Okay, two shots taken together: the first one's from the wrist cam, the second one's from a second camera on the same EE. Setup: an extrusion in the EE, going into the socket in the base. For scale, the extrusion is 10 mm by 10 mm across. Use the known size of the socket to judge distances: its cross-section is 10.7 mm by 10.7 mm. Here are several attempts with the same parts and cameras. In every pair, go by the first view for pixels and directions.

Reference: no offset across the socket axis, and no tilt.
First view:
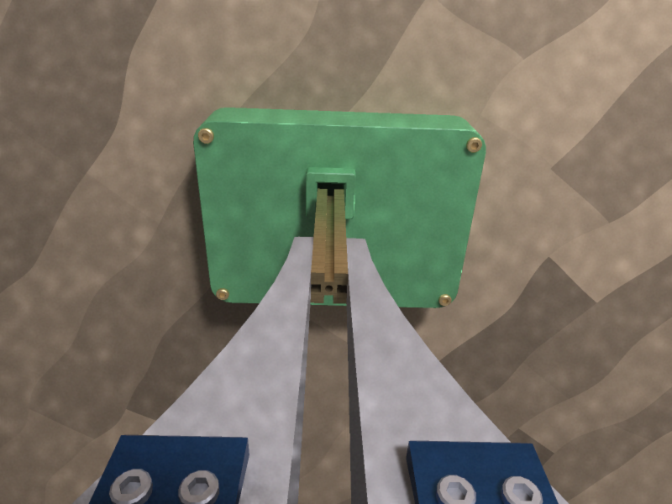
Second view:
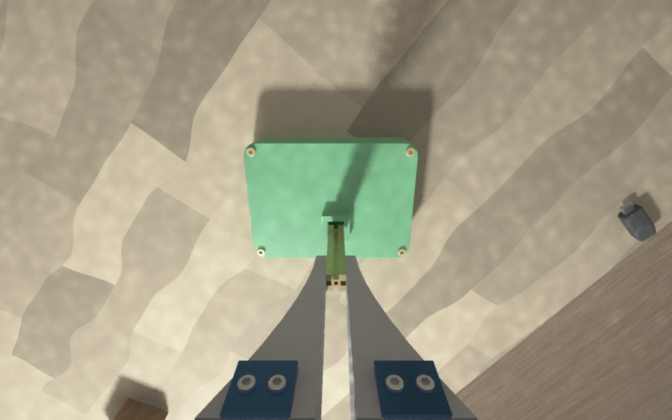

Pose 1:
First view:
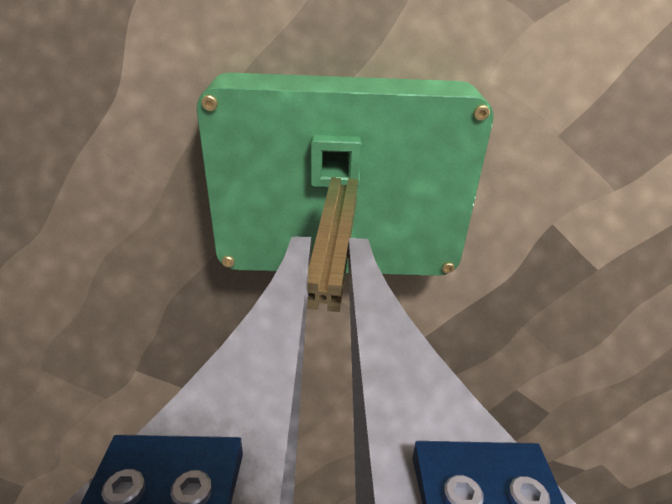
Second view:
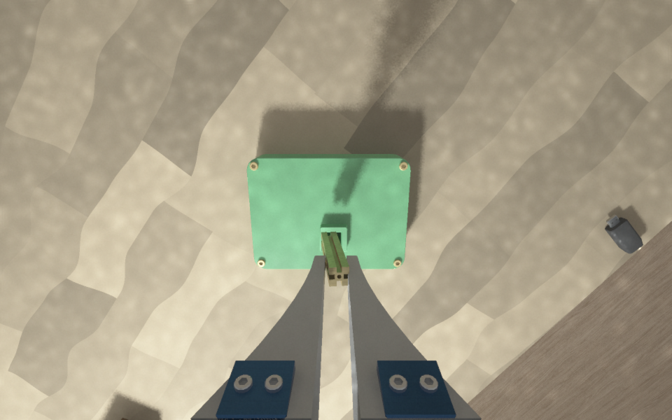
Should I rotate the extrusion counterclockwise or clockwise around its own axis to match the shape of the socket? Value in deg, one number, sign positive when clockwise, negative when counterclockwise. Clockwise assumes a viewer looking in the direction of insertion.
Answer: 0
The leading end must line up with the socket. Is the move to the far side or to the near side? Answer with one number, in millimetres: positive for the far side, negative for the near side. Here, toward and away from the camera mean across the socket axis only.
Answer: -5.2
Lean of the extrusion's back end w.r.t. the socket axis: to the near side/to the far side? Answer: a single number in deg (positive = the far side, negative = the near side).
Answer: 3
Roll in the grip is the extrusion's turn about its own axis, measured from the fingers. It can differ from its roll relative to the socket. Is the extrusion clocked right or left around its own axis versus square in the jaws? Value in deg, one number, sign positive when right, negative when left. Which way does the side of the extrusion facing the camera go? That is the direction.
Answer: 0
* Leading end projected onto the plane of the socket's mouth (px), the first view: (343, 177)

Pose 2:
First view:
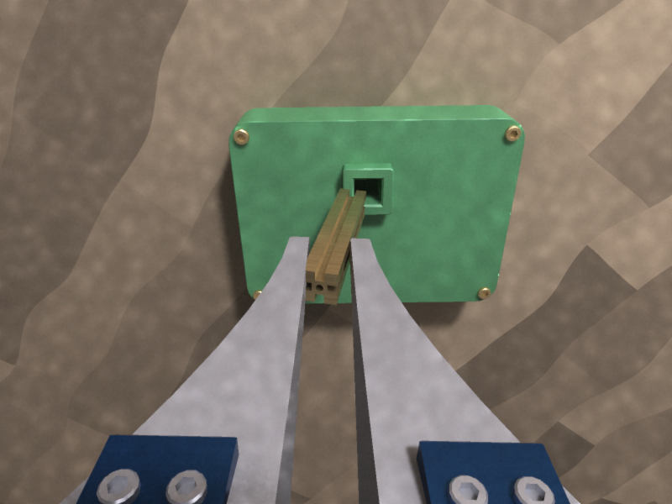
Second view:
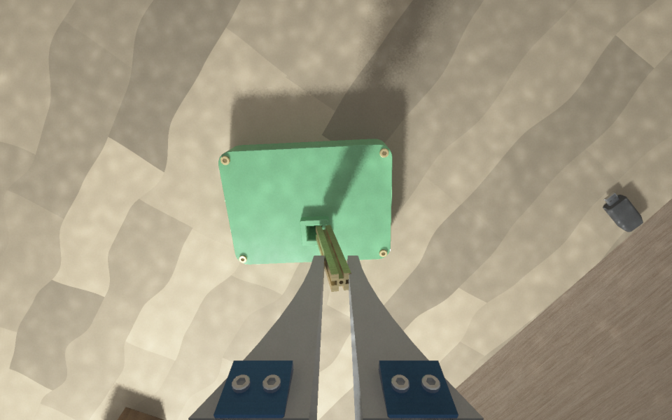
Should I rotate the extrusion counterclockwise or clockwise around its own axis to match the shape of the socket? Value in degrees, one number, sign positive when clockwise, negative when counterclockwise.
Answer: -3
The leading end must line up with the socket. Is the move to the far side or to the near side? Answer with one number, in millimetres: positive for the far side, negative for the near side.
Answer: -1.3
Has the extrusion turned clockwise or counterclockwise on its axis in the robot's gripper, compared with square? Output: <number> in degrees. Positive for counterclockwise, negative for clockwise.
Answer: 0
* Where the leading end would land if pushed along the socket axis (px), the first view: (352, 197)

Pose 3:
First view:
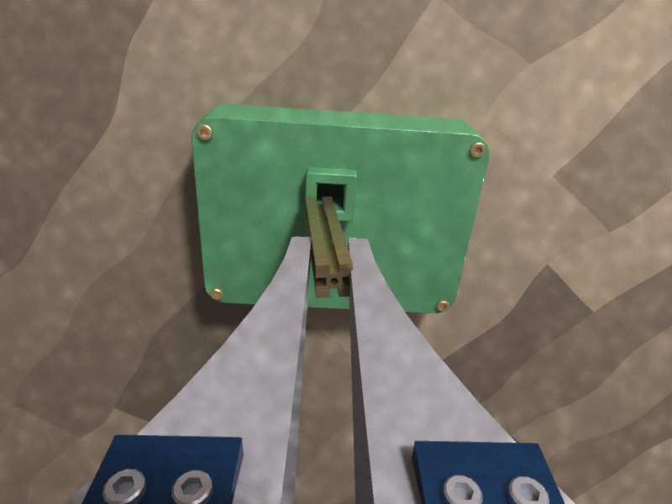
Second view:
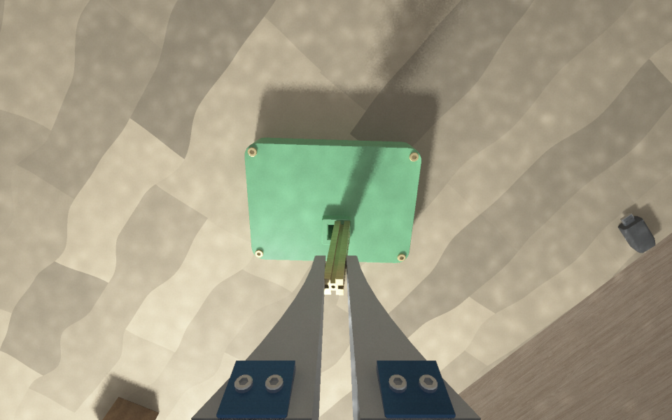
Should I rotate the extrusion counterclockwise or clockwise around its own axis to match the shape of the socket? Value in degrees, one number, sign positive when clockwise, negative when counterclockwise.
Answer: 3
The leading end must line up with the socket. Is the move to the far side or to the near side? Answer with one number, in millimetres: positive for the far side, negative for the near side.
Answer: -4.4
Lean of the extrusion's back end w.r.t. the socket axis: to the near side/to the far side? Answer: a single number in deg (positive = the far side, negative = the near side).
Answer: -6
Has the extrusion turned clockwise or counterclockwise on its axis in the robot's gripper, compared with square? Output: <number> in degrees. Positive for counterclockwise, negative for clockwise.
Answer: 2
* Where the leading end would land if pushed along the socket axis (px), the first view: (318, 207)

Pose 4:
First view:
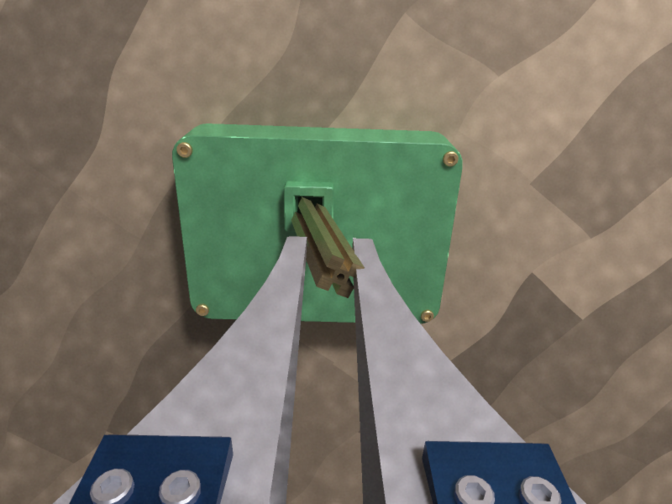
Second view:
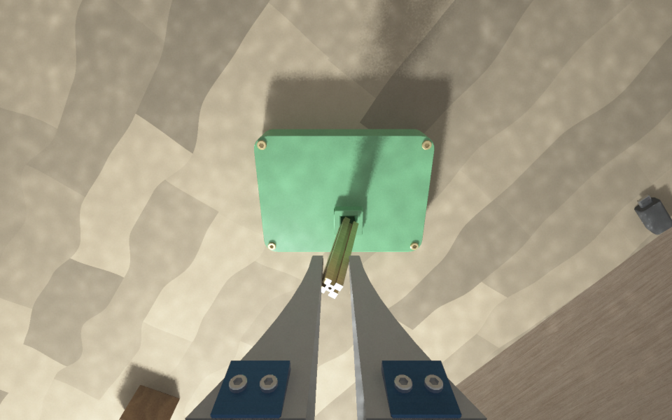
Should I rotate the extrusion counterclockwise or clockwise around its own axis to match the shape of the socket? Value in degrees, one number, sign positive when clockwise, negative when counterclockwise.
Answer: -25
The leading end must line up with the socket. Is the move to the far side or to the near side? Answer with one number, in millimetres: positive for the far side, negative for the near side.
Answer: -0.1
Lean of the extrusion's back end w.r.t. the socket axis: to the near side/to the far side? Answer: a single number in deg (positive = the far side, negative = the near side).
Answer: -6
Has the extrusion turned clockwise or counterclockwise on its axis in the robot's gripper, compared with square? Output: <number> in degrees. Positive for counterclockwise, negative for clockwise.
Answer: -25
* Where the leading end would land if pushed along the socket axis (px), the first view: (308, 210)
